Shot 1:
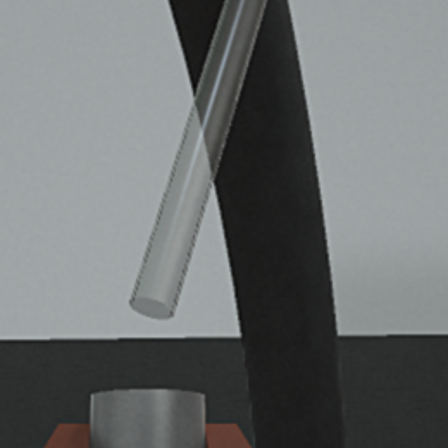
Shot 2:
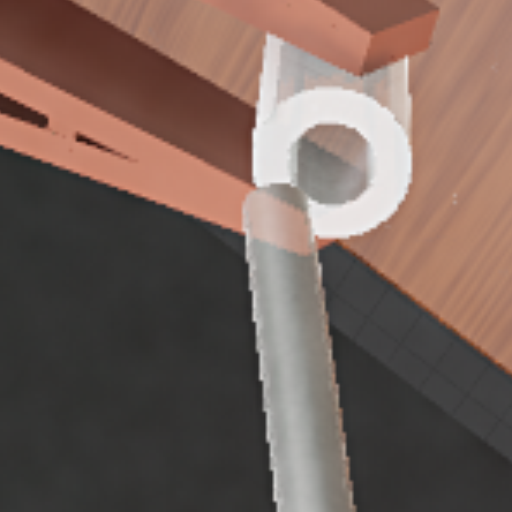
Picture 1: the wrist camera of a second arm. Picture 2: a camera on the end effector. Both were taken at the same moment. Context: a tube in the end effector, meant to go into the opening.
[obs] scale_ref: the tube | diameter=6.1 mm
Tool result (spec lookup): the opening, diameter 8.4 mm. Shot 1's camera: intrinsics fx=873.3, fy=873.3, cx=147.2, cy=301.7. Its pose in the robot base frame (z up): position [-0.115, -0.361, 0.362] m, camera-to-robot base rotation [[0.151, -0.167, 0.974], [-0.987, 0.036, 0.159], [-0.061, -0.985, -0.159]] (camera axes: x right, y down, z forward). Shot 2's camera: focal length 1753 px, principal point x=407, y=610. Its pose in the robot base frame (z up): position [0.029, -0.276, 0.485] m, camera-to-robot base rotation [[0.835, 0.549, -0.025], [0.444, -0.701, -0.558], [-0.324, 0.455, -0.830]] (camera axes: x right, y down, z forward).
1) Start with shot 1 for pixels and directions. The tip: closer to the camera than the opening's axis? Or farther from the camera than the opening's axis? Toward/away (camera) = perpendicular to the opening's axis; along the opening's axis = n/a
Closer
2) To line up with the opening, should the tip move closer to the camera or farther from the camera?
Farther
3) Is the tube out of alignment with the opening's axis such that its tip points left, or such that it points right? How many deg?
Left, 16°
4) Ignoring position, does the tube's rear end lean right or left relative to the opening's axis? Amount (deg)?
Right, 16°
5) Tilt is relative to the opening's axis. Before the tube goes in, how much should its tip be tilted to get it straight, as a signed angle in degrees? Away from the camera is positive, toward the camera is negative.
+12°
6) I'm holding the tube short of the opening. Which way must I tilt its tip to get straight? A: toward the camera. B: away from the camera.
B
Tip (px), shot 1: x=151, y=308
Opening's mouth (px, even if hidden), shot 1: x=147, y=396
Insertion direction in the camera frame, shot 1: [0.00, 0.98, -0.22]
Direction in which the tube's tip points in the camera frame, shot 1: [-0.27, 0.87, -0.41]
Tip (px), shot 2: x=276, y=208
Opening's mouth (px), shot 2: x=331, y=164
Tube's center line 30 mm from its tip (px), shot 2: x=311, y=476
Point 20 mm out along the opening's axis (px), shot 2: x=327, y=265
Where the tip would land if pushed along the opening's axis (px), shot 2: x=281, y=156
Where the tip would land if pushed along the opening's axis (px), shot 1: x=151, y=392
